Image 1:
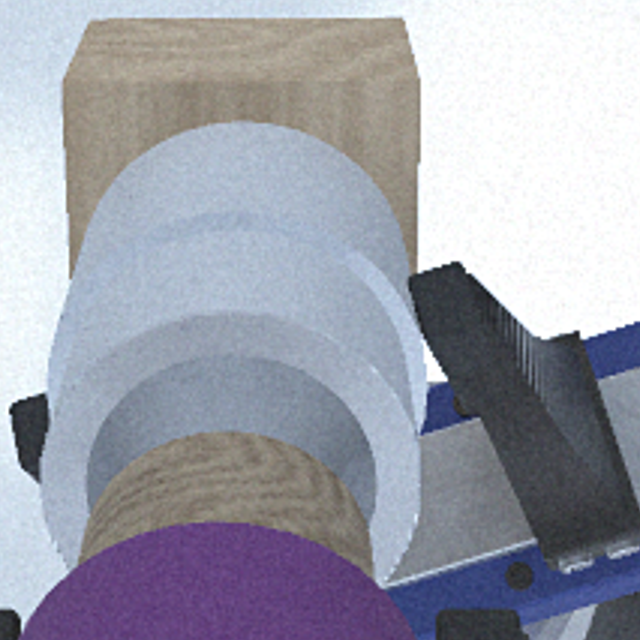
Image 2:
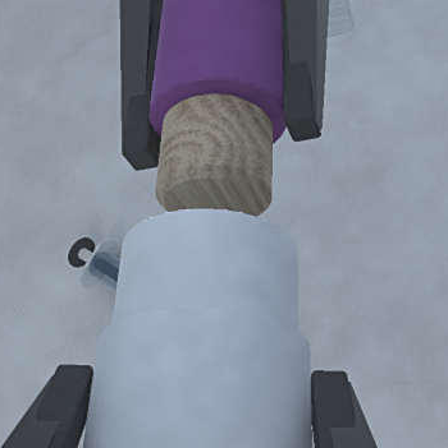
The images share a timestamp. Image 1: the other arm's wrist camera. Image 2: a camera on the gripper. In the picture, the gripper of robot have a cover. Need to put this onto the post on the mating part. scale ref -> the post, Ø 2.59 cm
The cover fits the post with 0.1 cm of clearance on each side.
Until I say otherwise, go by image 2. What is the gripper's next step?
It's lined up and straight, so guide it straight on.
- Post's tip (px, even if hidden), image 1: [227, 551]
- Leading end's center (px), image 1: [231, 487]
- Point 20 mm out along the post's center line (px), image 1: [234, 446]
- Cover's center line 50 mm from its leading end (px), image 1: [243, 287]
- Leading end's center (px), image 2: [210, 251]
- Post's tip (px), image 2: [213, 204]
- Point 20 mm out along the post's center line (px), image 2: [208, 288]
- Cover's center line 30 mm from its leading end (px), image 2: [202, 394]
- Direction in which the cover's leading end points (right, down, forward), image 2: [0.02, -0.82, 0.58]
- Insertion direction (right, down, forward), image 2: [0.02, -0.82, 0.58]
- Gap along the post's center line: 12 mm
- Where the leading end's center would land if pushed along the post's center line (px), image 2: [213, 204]
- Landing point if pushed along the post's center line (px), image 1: [227, 551]
